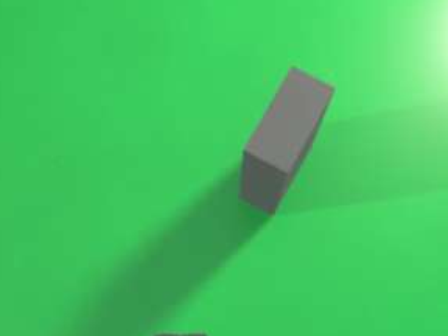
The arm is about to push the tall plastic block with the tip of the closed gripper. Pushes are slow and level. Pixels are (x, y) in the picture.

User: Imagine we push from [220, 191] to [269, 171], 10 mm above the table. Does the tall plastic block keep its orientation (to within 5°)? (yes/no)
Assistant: no
